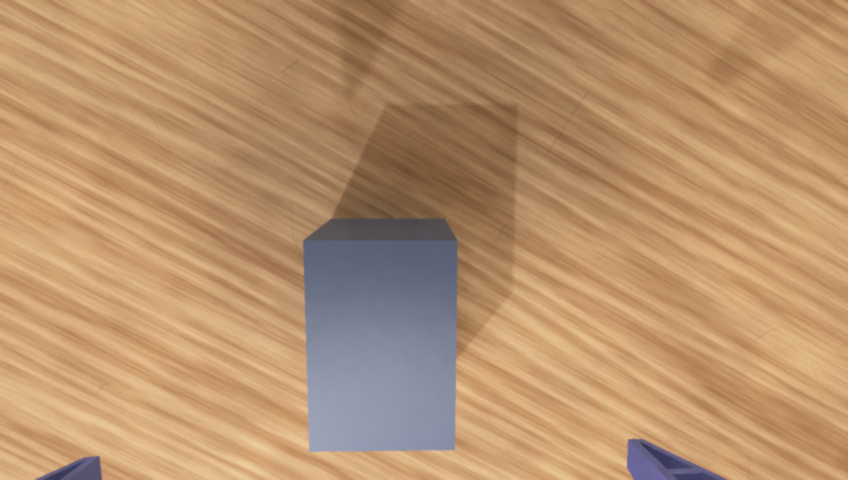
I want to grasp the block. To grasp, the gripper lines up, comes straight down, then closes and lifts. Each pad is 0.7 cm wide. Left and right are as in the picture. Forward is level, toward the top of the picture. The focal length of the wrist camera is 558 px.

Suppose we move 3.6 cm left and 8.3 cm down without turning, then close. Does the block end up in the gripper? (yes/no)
no
